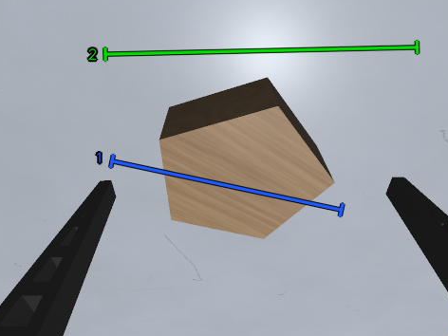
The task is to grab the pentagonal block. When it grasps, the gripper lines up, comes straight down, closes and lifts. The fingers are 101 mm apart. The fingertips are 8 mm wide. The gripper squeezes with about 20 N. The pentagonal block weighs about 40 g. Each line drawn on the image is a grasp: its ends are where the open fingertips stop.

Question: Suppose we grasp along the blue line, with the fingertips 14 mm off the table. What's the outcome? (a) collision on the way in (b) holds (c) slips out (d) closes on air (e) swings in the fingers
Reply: b
